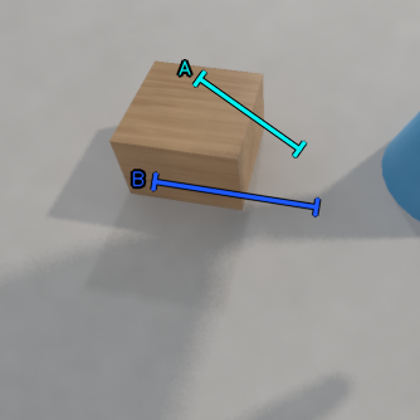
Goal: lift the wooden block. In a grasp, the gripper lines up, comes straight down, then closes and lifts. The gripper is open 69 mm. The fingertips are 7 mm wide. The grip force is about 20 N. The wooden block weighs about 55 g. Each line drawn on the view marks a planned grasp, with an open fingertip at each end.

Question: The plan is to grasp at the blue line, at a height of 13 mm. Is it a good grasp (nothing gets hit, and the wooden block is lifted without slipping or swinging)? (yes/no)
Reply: no
